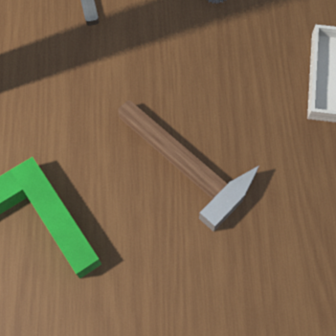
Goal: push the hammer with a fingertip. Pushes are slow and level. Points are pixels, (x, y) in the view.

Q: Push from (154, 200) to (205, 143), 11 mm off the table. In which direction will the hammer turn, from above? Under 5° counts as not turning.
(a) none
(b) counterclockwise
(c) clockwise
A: c
